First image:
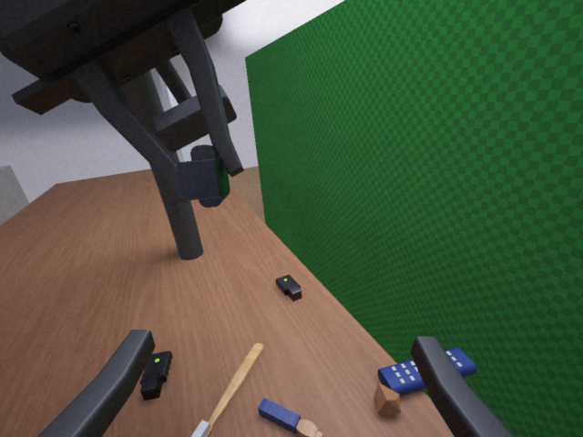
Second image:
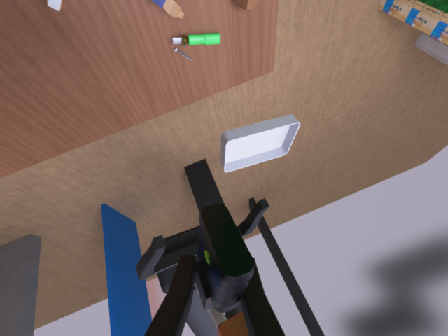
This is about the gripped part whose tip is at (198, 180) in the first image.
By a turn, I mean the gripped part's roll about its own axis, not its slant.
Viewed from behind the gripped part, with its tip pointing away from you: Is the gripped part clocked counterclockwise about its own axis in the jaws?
yes
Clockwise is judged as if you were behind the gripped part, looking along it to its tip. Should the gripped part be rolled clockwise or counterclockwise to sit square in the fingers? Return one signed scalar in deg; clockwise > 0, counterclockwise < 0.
23
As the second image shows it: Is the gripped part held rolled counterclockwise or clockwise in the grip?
counterclockwise
